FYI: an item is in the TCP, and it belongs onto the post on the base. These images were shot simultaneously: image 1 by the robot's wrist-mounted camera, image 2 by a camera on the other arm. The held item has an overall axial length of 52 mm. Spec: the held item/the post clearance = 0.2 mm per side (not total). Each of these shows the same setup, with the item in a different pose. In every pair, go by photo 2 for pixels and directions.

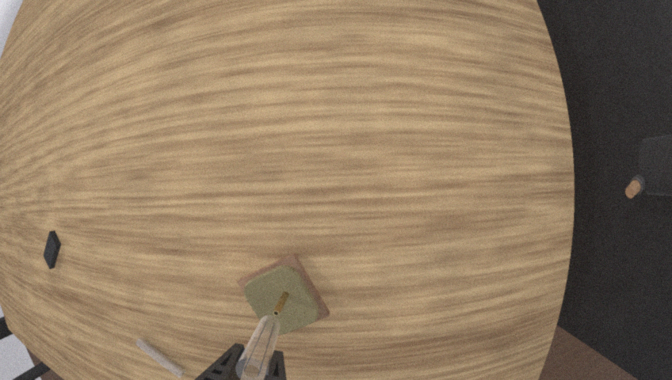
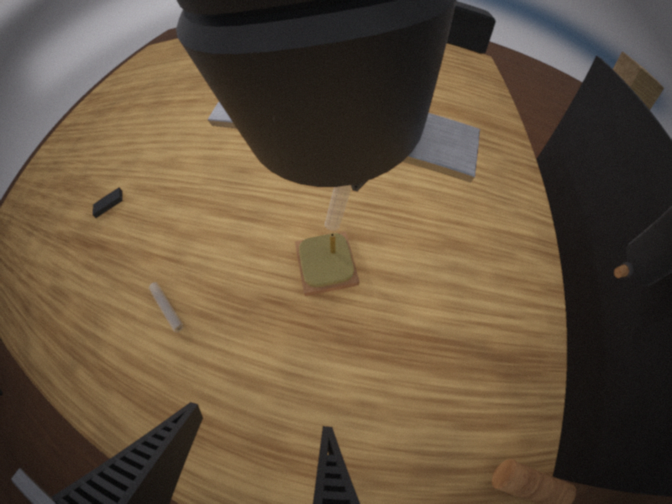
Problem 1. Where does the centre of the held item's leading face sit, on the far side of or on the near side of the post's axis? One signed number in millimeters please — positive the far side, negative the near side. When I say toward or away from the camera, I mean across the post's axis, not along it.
0.1
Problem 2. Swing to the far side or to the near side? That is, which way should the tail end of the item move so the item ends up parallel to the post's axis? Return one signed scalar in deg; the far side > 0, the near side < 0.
-10
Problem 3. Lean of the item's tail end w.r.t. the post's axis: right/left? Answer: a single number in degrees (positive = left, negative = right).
-12
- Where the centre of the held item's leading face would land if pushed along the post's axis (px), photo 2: (332, 234)
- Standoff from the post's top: 12.5 mm

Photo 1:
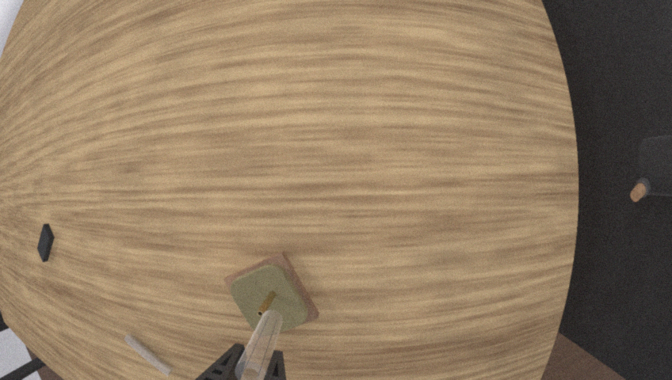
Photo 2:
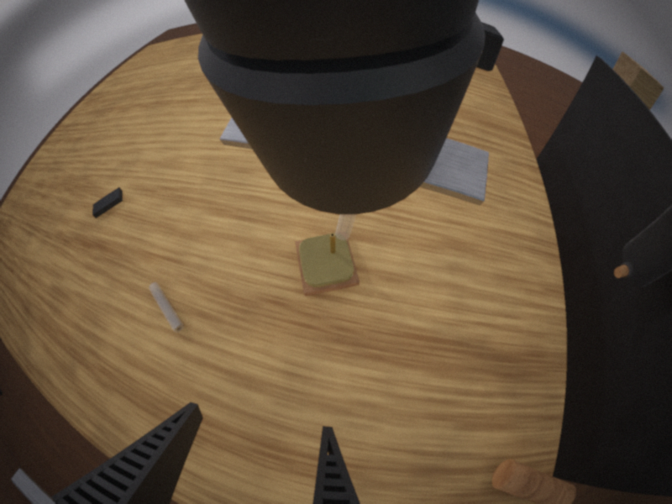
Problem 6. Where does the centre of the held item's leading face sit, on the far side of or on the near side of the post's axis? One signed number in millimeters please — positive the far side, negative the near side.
-2.1
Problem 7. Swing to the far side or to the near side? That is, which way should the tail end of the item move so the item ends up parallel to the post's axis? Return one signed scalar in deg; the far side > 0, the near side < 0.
-6
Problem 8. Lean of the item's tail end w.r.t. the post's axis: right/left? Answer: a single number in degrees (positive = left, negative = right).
-9
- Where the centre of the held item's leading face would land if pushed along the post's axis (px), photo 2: (342, 237)
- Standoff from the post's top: 3.9 mm

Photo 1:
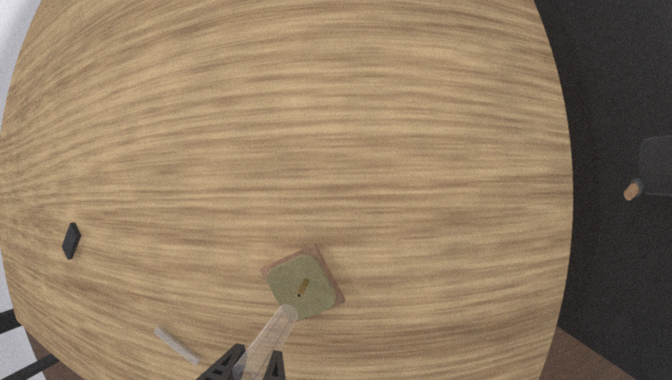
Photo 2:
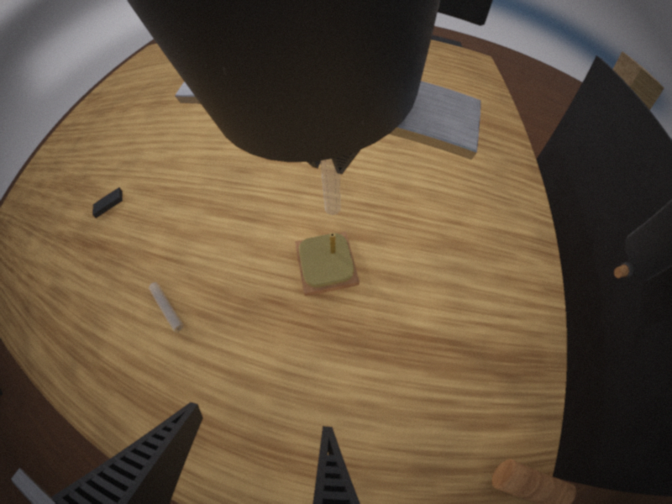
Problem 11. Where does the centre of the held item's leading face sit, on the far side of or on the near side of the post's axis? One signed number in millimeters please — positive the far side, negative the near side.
2.2
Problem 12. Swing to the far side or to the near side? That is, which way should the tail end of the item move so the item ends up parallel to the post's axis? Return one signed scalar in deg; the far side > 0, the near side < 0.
-2
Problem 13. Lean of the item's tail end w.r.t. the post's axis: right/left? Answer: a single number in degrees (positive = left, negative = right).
1
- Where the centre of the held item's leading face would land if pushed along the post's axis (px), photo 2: (333, 232)
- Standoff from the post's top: 29.0 mm

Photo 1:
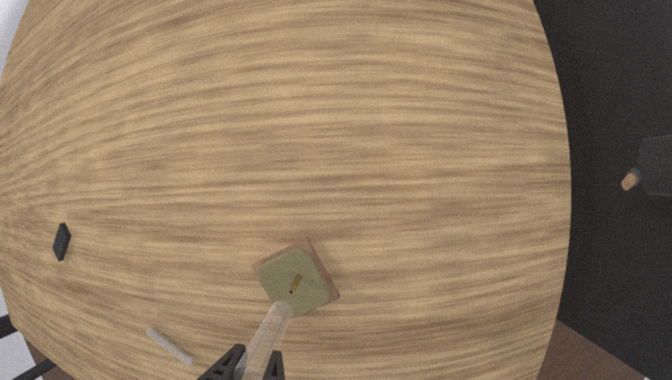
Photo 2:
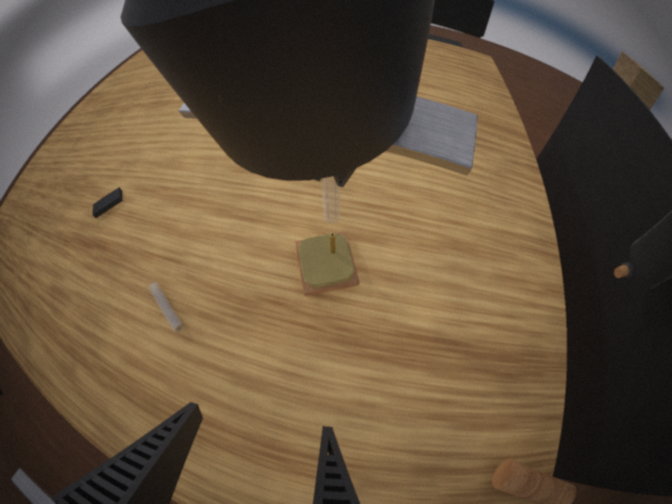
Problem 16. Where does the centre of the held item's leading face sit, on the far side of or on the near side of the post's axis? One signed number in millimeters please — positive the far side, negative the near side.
0.0
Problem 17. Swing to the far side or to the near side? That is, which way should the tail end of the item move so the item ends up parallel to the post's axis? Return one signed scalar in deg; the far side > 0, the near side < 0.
0
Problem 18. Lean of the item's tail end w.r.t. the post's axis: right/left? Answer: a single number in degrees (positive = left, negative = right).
0
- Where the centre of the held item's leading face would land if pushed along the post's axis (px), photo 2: (332, 234)
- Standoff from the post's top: 22.5 mm

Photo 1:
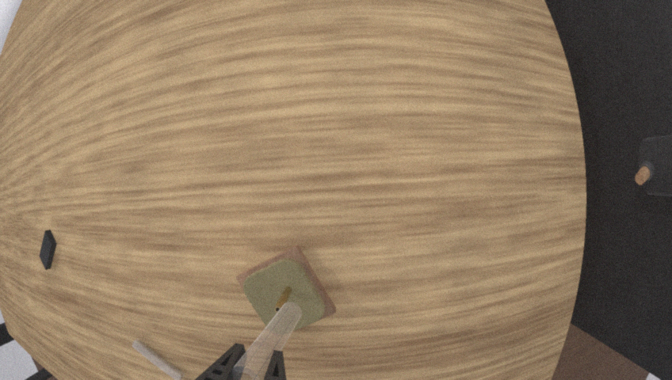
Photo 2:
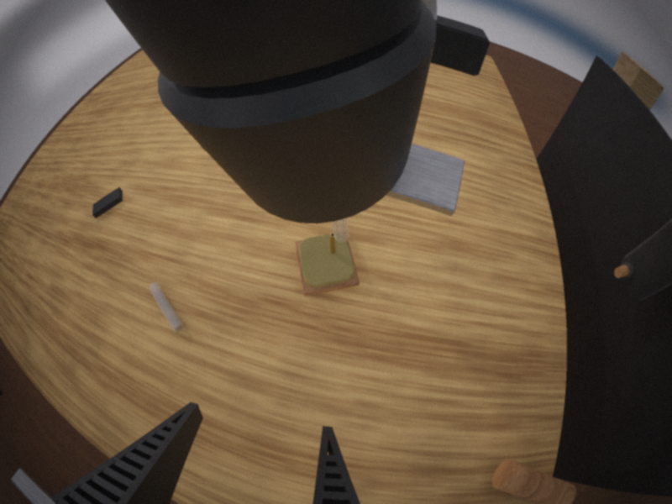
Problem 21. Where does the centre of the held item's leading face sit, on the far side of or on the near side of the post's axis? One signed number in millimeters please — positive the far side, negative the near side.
-1.9
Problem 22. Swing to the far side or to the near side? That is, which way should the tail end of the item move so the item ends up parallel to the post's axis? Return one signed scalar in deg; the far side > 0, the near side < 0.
-2
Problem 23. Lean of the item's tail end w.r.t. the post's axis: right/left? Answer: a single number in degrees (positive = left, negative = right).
6
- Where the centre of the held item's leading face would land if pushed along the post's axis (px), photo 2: (341, 237)
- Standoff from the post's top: 0.7 mm

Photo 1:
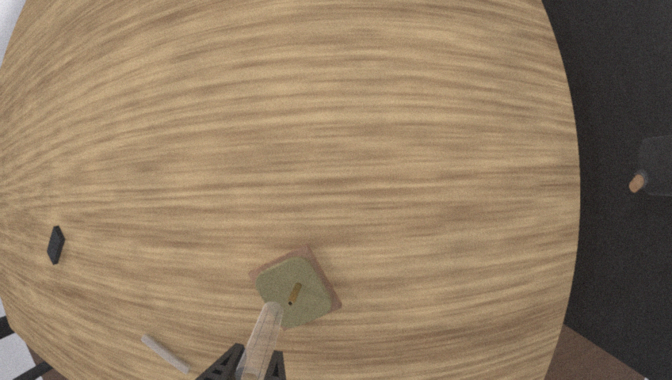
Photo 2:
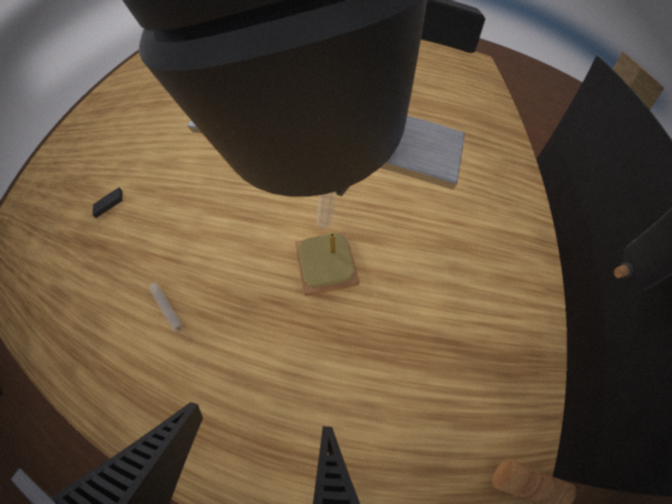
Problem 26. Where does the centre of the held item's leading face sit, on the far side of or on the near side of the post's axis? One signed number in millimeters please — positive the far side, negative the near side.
3.2
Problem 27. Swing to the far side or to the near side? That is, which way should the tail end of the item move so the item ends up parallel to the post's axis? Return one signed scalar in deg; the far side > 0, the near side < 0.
1
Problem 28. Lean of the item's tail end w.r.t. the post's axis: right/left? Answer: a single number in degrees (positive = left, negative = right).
-6
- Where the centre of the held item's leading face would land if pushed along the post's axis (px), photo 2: (324, 231)
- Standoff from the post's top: 12.0 mm
